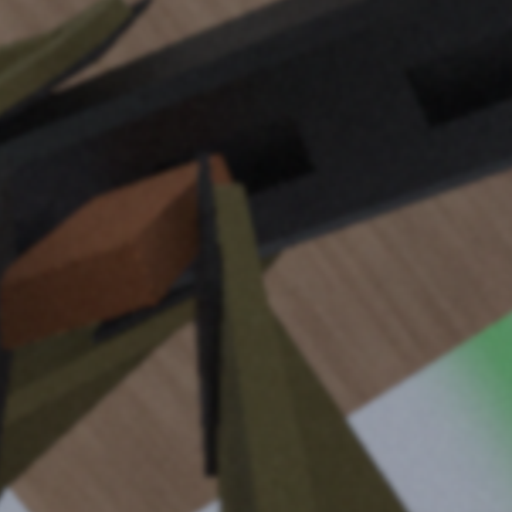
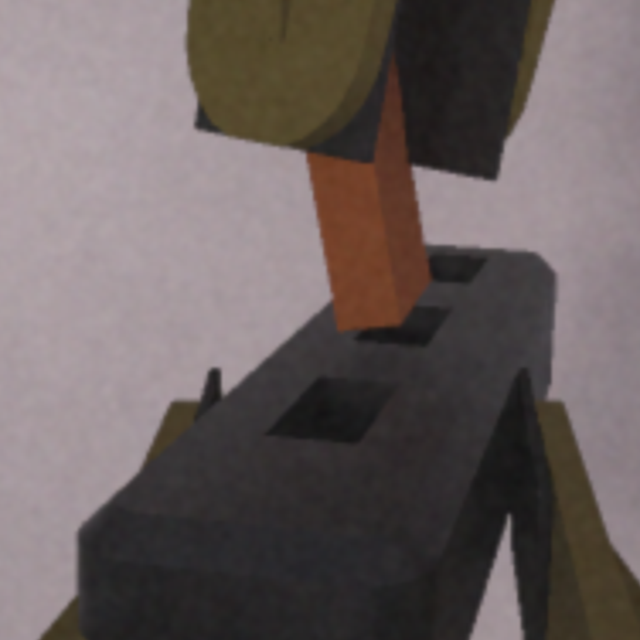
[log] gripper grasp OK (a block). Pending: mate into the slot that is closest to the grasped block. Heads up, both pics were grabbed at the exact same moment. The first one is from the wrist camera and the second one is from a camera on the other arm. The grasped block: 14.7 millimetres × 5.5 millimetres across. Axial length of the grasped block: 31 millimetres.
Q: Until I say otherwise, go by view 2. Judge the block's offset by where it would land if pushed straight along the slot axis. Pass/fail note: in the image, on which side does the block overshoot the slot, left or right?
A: Left
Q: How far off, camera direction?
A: 6.8 mm too close to the camera.
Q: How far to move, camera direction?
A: 6.8 mm away from the camera.
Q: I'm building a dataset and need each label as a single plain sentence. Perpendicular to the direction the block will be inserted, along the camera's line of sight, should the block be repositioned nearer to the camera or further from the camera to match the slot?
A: It should be repositioned further from the camera.
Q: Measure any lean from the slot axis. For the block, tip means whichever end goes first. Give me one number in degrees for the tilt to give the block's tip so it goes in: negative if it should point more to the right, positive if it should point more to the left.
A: +11°
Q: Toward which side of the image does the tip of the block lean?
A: Right
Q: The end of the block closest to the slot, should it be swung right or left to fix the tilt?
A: It should be swung left.
